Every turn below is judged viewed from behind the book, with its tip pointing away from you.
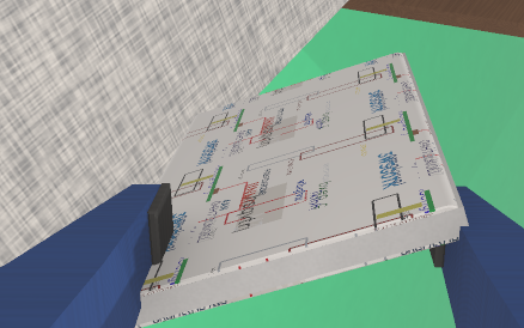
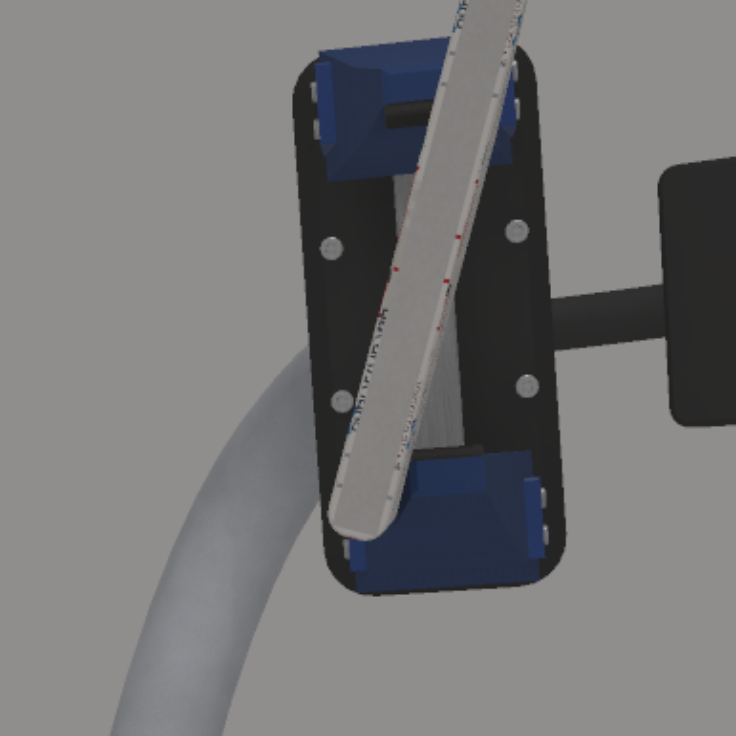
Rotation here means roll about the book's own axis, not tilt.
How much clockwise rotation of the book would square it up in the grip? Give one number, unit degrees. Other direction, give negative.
18
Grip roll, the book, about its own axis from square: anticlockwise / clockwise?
anticlockwise
